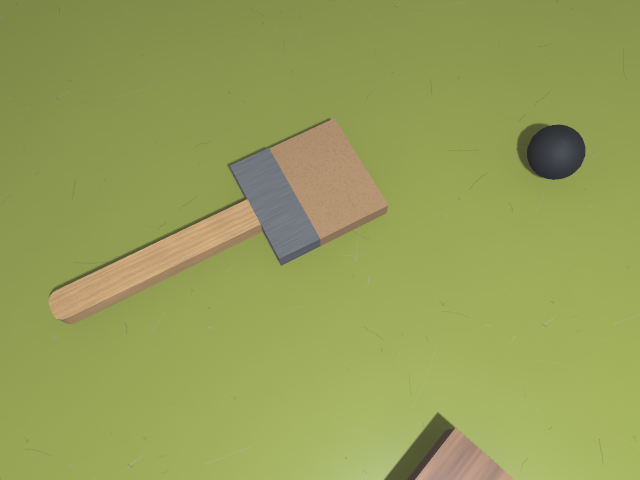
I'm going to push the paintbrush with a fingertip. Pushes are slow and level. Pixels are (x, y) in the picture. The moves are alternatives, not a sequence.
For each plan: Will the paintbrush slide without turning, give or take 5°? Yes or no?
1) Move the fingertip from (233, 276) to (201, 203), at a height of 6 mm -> No
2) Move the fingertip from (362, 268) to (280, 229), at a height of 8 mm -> Yes
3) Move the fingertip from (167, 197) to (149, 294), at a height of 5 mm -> No
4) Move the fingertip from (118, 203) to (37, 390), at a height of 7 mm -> No
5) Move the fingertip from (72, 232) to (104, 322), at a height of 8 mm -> No
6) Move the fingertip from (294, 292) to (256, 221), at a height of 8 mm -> Yes
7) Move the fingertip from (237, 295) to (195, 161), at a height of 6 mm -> No
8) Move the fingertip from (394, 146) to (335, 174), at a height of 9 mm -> Yes
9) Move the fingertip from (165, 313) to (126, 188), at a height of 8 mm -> No
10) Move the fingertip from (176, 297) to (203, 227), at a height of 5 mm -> No
